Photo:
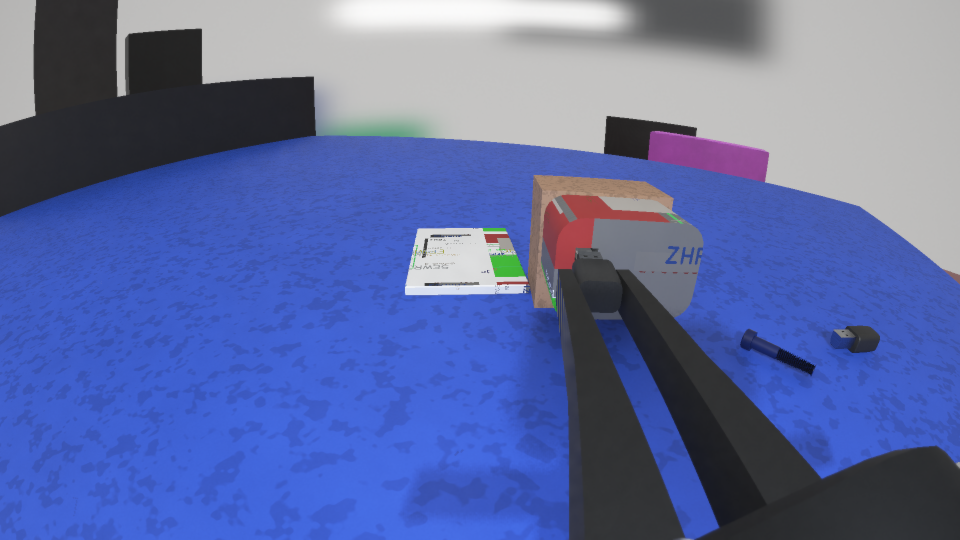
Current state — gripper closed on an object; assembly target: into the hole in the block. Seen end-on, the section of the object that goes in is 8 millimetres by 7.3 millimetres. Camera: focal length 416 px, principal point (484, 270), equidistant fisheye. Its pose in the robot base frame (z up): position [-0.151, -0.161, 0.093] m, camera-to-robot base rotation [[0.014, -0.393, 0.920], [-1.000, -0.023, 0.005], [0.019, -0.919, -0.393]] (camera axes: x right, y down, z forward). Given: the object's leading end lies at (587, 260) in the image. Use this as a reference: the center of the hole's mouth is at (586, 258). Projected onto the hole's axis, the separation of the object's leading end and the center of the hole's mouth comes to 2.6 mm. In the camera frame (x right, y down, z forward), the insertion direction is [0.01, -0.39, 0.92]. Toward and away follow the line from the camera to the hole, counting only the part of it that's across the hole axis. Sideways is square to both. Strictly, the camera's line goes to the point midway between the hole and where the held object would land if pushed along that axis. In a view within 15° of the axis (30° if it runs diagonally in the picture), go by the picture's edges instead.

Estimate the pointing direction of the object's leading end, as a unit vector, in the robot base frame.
[0.99, -0.10, -0.03]

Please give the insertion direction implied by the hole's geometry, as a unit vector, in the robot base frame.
[1.00, 0.00, 0.00]

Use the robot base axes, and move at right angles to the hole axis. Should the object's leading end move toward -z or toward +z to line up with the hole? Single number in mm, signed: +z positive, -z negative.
0

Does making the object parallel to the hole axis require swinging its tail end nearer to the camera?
no

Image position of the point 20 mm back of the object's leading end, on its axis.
(595, 282)

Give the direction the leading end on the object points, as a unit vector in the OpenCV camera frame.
[0.12, -0.36, 0.93]

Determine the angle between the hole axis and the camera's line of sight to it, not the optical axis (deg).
24.9

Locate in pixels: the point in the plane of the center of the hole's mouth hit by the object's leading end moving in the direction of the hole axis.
(586, 258)

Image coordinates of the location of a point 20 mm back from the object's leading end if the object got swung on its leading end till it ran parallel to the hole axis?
(601, 284)

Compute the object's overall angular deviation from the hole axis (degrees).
6.1
